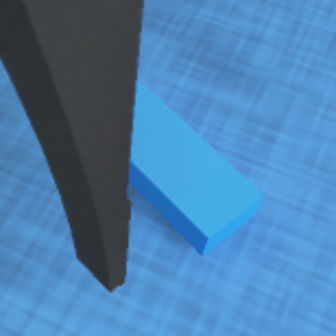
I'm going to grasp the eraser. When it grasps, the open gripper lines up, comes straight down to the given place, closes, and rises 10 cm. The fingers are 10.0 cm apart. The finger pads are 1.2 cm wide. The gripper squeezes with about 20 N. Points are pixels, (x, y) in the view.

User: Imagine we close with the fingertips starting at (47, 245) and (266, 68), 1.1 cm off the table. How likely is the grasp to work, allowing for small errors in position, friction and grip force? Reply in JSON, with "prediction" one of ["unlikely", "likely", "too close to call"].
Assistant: {"prediction": "too close to call"}
